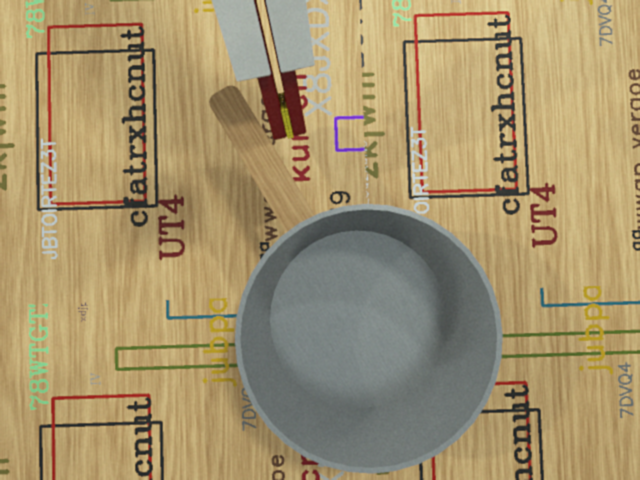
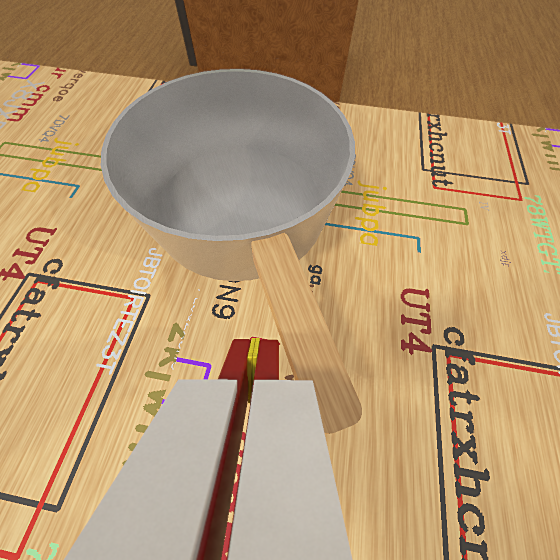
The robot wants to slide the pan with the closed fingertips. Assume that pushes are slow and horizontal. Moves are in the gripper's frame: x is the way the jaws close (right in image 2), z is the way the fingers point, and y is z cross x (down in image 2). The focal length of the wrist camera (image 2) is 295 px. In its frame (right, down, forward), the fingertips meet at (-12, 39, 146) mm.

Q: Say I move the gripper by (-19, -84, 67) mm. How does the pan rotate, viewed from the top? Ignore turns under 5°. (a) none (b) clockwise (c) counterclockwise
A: a
